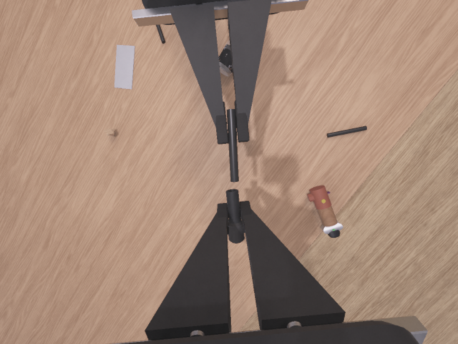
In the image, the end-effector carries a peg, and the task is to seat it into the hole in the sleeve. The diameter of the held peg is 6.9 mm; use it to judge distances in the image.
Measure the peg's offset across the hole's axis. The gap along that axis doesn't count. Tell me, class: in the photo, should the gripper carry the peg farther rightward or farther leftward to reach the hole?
It should carry it farther leftward.
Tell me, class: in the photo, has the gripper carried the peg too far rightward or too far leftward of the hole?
It has carried it too far rightward.
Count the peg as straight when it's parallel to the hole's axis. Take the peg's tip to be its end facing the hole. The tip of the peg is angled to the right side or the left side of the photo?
It is angled to the left side.
